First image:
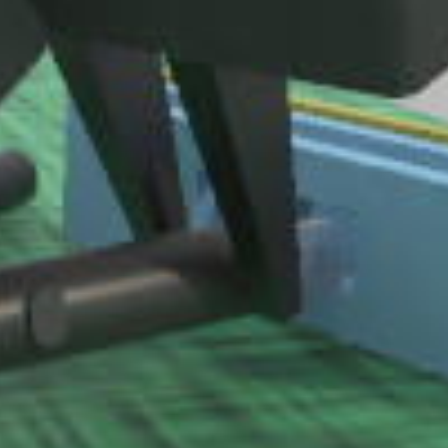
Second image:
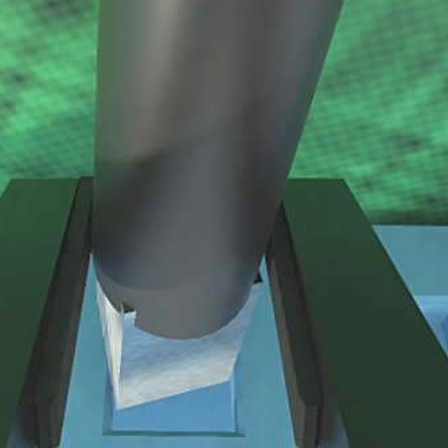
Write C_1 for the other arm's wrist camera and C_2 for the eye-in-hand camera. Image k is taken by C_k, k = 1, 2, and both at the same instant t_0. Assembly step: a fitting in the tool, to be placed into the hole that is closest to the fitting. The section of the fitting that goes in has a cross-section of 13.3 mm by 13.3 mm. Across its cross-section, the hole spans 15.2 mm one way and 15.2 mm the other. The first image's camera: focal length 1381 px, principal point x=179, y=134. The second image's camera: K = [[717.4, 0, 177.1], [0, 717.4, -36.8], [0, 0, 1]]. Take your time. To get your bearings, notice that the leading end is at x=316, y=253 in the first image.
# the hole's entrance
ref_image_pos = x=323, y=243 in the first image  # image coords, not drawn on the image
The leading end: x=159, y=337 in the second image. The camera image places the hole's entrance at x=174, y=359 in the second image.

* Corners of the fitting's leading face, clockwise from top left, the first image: x=290, y=222, x=335, y=220, x=342, y=284, x=297, y=284
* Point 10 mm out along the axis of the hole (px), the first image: x=291, y=251
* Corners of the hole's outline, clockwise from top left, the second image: x=117, y=297, x=231, y=299, x=238, y=429, x=109, y=428
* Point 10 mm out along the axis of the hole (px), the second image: x=176, y=325
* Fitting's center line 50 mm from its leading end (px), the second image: x=204, y=66
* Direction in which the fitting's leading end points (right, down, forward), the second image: [-0.09, 0.75, 0.65]
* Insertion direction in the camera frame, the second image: [-0.03, 0.76, 0.65]
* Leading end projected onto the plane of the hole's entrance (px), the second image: x=158, y=353
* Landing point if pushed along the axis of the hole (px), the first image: x=331, y=249

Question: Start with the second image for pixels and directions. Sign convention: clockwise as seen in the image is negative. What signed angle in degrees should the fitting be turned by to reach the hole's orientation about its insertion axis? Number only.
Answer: -15

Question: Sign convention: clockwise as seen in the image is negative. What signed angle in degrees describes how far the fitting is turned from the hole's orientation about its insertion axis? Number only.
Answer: 15

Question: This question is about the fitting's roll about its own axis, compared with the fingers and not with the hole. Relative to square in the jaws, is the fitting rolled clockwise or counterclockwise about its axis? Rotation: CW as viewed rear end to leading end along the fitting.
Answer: Counterclockwise

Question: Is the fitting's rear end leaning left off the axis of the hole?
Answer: No

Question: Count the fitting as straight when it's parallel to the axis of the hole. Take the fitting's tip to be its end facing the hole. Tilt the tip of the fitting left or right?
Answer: Right

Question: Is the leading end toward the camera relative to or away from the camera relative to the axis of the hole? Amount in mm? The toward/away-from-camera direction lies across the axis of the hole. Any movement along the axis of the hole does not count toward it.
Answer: Away, 0.6 mm

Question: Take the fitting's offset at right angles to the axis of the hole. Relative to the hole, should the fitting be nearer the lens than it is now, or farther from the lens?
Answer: Nearer

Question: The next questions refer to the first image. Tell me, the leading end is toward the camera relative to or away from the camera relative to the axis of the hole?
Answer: Toward

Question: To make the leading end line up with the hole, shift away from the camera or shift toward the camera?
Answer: Away

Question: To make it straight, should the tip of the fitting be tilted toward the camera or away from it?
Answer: The tip should be tilted 3° away from the camera.

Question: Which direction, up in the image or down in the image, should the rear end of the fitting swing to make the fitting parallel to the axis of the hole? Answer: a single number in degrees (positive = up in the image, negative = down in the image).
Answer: -1

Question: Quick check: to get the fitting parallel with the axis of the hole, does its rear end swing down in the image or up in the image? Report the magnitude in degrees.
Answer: Down, 1°
